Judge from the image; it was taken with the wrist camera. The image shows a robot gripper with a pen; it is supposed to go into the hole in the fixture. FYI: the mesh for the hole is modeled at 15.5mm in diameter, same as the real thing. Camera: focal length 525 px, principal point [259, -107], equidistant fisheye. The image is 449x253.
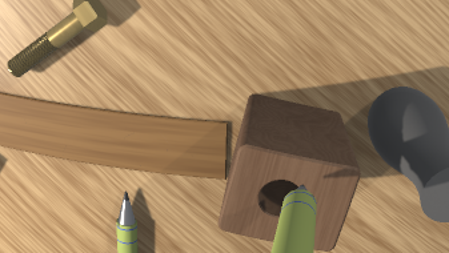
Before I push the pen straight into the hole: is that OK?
Not yet. Tilt the pen's tail end 5° right and 8° away from the camera, pivoting on its leading end. Shift the pen 7.6 mm left and 7.8 mm away from the camera. Then guide it straight in.
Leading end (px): [302, 185]
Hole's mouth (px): [281, 199]
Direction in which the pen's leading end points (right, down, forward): [0.12, 0.21, 0.97]
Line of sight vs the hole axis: 29°
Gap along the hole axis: 5.3 mm
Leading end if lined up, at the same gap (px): [281, 205]
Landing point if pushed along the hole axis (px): [301, 179]
